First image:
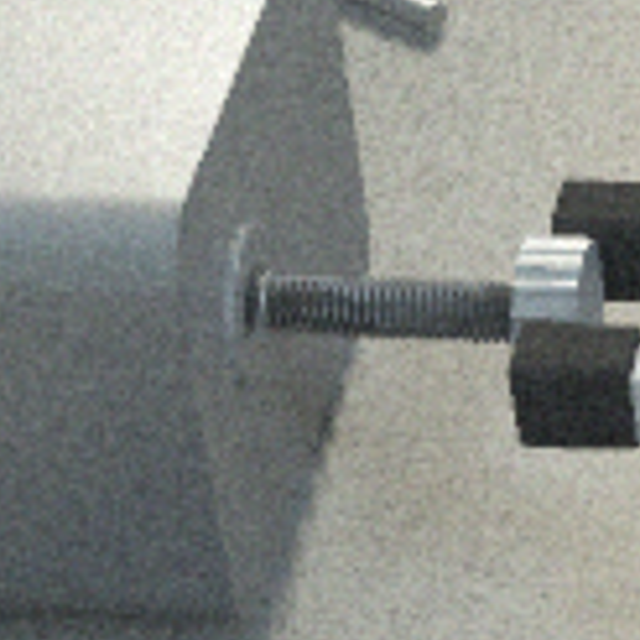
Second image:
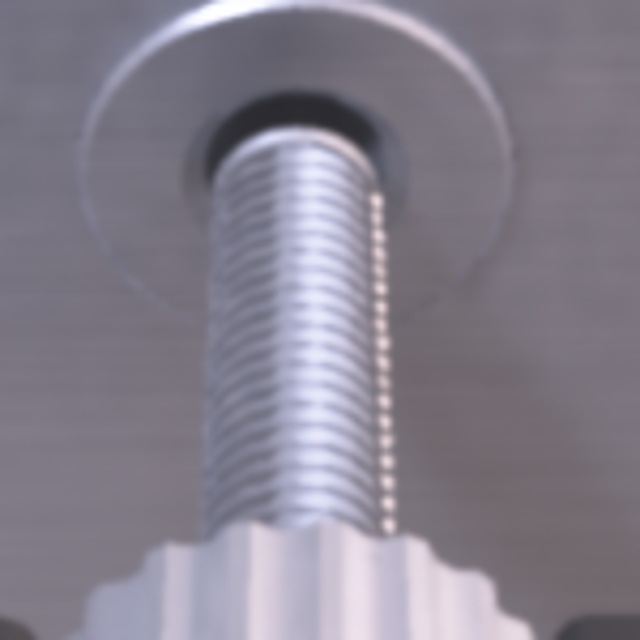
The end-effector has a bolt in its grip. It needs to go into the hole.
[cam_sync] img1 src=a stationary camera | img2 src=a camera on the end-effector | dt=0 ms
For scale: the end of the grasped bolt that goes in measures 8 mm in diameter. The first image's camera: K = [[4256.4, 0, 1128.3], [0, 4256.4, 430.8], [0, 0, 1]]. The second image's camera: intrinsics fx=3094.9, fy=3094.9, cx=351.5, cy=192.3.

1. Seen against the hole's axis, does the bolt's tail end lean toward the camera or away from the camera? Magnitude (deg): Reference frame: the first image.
0°
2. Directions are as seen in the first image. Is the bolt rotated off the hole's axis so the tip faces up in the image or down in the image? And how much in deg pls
0°
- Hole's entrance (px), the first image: [256, 304]
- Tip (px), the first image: [266, 303]
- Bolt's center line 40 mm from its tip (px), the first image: [586, 315]
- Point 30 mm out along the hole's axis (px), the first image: [495, 313]
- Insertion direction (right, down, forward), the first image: [-1.00, -0.04, 0.06]
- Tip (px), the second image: [295, 192]
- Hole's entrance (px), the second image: [296, 180]
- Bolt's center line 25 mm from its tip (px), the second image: [296, 564]
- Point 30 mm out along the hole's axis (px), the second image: [297, 633]
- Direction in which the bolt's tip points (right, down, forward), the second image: [-0.02, -0.60, 0.80]
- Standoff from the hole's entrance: 1.4 mm
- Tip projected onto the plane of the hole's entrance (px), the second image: [295, 174]
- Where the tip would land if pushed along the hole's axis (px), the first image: [255, 303]
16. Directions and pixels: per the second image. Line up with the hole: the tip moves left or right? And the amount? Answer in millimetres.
0.0 mm
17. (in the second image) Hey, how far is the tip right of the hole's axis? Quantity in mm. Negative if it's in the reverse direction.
0.0
